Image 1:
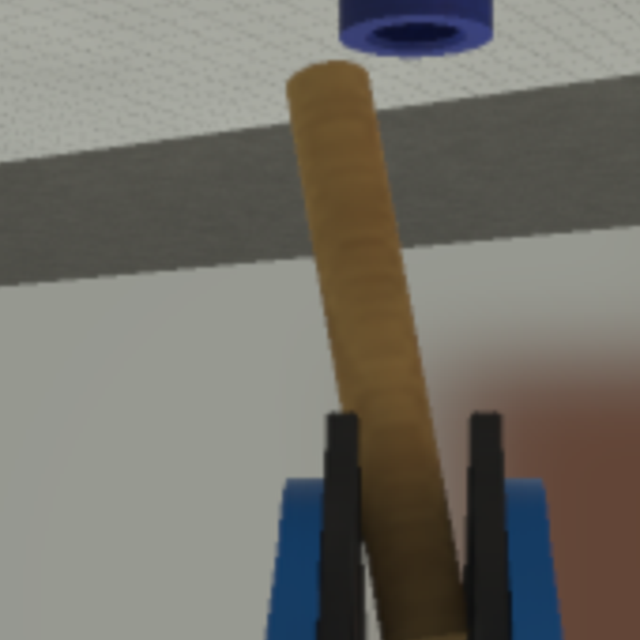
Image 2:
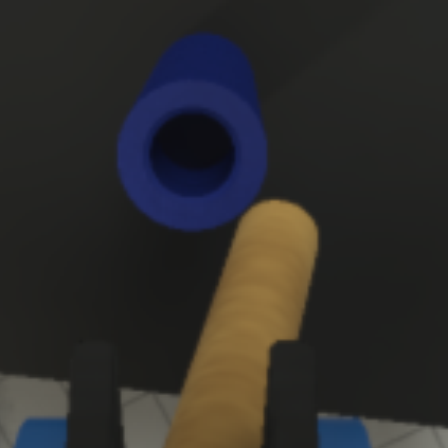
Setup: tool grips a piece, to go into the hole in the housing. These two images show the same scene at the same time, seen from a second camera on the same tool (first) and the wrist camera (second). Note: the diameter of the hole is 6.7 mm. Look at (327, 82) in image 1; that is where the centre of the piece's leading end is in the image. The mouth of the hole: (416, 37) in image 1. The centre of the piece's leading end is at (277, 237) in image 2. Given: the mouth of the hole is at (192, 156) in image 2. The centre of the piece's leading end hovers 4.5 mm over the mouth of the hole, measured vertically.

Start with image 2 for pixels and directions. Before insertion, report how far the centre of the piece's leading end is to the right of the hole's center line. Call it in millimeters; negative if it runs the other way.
6.5
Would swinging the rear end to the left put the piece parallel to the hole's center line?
no
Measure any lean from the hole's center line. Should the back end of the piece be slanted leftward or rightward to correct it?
It should be slanted rightward.
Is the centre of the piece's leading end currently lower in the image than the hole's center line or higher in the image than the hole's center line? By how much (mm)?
lower, 5.4 mm
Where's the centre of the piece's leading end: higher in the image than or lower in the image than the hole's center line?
lower
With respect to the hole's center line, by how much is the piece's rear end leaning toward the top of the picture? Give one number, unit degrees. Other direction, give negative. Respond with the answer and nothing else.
-14
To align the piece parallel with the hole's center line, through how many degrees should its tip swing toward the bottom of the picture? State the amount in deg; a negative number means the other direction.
14
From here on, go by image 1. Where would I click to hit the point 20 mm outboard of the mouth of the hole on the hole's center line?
(421, 306)
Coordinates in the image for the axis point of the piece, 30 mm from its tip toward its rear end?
(398, 480)
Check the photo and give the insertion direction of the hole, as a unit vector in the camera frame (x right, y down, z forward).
[-0.02, -1.00, -0.07]
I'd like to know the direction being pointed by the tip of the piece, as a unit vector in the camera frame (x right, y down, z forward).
[-0.17, -0.97, 0.18]
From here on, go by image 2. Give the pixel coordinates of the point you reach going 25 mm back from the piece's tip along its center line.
(226, 421)
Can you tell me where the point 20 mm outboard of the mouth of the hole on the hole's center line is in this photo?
(184, 204)
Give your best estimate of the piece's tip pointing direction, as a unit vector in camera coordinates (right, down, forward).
[0.17, -0.49, 0.85]
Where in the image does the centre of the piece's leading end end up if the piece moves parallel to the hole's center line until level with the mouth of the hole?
(275, 225)
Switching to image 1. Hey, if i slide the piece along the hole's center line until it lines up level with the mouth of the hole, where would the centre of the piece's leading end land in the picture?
(325, 18)
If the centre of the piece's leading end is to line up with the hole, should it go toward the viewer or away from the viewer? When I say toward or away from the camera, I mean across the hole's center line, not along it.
away
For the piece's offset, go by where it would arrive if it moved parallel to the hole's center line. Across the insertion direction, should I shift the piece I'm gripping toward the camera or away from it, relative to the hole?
I should shift it away from the camera.
